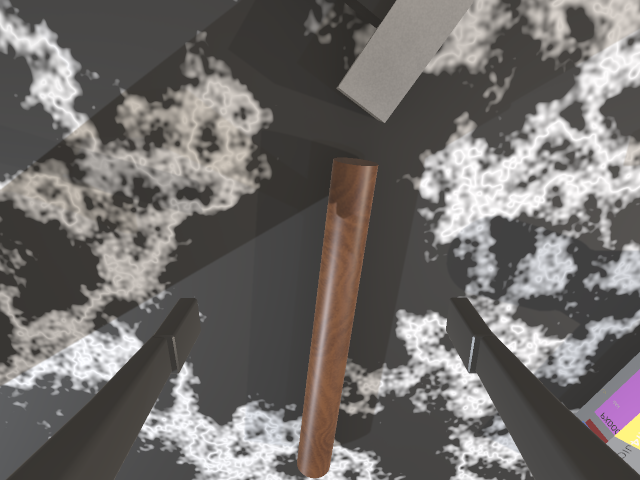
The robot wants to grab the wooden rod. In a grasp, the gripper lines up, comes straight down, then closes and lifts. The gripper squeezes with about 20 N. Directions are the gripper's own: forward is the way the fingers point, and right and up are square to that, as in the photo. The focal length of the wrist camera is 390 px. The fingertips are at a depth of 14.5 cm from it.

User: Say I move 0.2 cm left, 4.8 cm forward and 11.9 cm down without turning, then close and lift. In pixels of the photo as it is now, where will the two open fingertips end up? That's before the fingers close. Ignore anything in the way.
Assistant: [242, 447] and [397, 447]

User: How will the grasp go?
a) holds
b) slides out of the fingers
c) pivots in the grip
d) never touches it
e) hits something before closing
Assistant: a

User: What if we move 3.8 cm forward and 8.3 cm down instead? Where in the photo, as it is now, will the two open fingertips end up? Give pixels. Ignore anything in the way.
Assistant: [238, 412] and [409, 412]

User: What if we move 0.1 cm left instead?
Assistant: [195, 315] and [443, 314]
